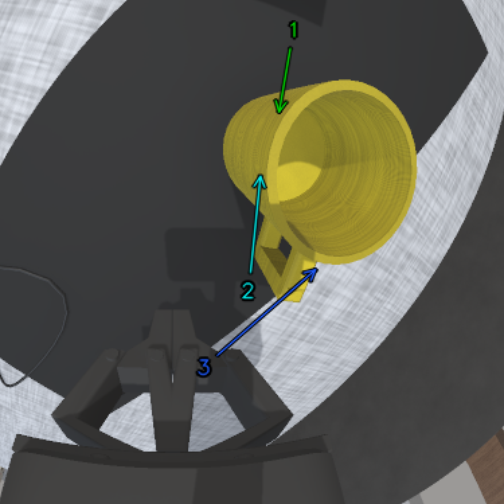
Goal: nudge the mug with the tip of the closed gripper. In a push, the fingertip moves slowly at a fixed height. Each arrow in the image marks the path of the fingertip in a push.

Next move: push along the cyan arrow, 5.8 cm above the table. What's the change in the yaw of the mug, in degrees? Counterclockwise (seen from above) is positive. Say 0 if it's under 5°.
-19
